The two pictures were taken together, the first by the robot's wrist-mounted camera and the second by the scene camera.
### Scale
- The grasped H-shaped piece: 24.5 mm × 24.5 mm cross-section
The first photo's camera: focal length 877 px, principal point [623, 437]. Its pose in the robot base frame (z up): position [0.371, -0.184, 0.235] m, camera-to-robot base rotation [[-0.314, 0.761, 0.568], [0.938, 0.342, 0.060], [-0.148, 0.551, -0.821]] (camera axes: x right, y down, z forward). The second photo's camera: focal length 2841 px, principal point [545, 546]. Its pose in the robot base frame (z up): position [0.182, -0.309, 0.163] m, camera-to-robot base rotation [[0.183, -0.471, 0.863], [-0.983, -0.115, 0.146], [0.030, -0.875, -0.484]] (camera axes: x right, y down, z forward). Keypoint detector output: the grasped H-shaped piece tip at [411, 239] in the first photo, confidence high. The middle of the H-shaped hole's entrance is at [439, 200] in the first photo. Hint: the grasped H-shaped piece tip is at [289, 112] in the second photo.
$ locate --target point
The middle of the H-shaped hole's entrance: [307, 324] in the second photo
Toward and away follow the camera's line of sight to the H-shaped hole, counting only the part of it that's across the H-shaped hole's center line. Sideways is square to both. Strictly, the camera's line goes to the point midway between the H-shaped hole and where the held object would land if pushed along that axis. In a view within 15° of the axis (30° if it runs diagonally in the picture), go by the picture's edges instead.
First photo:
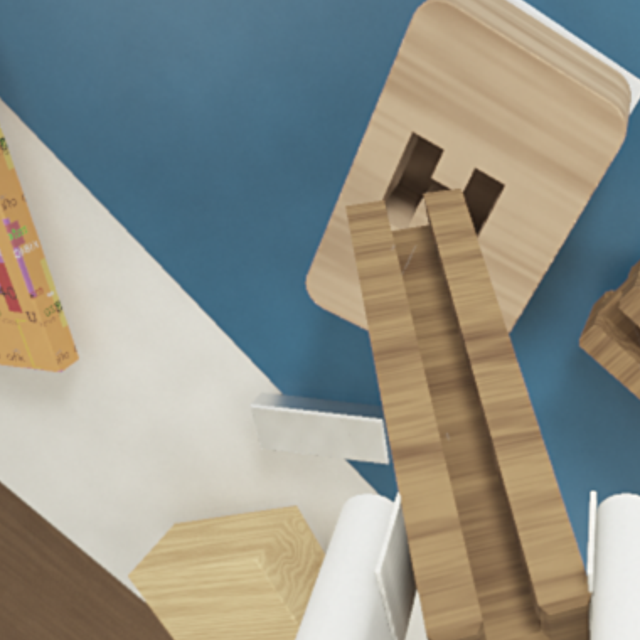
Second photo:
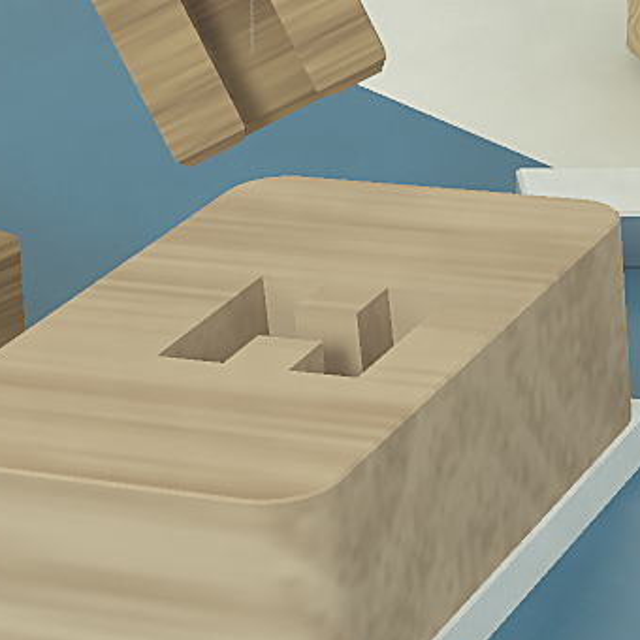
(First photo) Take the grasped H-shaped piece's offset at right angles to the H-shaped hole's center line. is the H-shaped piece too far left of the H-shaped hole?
yes

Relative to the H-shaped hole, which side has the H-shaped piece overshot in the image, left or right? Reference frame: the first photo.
Left

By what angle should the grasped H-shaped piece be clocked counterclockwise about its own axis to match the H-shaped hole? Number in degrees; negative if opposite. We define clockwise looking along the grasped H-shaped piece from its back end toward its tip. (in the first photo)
-30.6

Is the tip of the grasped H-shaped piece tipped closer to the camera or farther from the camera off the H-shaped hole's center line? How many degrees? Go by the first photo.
Farther, 0.1°

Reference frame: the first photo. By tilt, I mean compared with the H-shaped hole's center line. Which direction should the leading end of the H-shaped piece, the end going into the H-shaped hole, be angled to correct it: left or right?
right

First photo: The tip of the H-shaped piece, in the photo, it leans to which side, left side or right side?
left

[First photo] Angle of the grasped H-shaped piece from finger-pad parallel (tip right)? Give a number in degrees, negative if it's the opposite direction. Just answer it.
-17.4

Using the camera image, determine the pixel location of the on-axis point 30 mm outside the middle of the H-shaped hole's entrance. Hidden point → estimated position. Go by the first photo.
[409, 252]

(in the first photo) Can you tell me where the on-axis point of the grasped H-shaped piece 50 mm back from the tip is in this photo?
[452, 400]

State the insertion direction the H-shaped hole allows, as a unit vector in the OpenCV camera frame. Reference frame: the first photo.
[0.06, -0.60, 0.80]

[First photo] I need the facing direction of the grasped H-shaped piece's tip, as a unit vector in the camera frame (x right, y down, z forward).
[-0.30, -0.75, 0.59]

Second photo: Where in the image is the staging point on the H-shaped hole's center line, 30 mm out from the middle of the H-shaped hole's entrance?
[278, 65]

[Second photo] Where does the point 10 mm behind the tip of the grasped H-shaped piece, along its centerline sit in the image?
[246, 28]

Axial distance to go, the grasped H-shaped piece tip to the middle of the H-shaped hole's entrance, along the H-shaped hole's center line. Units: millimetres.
25 mm

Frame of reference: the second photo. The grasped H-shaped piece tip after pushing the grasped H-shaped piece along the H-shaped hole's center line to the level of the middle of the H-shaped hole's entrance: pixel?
[312, 326]

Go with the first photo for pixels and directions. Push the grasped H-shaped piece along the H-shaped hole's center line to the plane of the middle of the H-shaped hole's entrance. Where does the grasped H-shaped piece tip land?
[437, 197]

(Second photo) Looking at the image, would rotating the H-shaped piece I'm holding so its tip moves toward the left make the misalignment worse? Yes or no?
No

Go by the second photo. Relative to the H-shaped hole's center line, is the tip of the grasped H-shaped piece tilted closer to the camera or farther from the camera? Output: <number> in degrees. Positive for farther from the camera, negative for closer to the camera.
-14.7

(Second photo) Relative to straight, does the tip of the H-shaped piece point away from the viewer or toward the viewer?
toward
